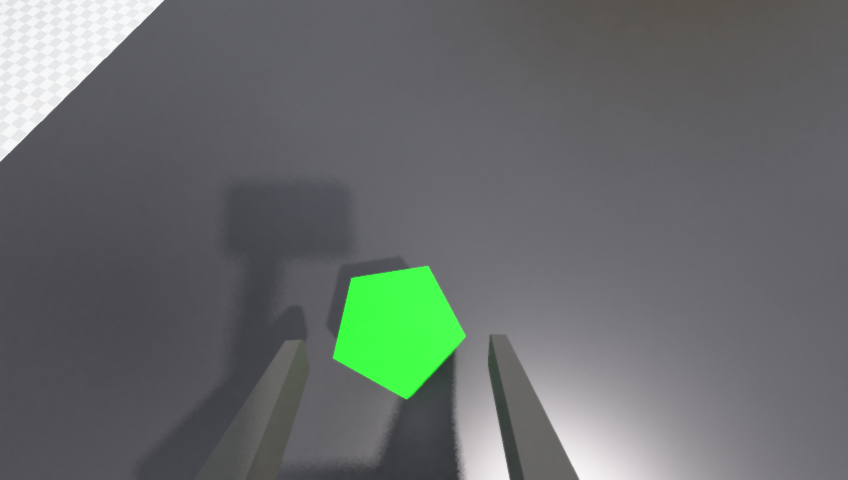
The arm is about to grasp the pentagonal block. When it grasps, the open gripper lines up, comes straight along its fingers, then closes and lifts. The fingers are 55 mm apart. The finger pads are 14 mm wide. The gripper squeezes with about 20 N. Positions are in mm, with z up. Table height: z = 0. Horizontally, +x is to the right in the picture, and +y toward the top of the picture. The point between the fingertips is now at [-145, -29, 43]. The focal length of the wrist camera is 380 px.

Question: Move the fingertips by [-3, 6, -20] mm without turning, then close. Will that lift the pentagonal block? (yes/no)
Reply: yes

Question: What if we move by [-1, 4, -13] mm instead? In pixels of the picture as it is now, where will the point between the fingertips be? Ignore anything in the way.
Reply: [397, 341]

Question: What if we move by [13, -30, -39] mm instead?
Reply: [439, 443]
